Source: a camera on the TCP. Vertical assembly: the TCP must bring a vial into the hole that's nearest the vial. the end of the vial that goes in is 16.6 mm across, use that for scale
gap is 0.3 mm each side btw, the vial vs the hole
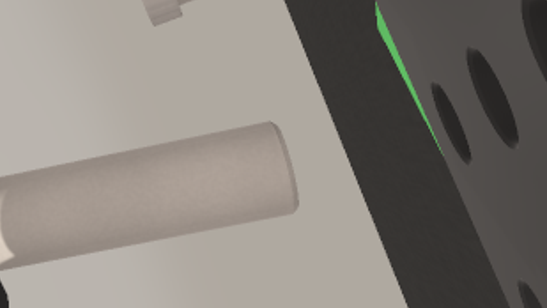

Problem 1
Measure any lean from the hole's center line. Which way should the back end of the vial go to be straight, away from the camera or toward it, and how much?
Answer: Away from the camera, 6 degrees.
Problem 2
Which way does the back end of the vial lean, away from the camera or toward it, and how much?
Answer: Toward the camera, 6 degrees.
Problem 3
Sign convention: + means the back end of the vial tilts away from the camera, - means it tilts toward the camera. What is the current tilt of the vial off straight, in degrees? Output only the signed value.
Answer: -6
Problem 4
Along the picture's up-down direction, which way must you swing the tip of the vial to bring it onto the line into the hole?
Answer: Upward
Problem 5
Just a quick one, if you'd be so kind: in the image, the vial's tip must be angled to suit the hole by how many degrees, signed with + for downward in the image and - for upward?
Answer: -7°
